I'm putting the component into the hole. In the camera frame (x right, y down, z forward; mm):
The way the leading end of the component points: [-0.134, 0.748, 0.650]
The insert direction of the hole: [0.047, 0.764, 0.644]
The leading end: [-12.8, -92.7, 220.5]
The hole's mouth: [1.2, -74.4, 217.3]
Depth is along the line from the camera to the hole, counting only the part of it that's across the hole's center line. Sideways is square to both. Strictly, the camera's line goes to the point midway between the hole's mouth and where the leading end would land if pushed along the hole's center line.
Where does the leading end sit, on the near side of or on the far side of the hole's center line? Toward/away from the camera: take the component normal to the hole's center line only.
Far side
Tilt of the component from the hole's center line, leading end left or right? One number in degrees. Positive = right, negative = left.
-10
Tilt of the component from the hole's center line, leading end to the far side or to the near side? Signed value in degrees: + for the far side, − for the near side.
1
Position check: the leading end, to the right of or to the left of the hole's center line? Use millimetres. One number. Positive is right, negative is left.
-12.9
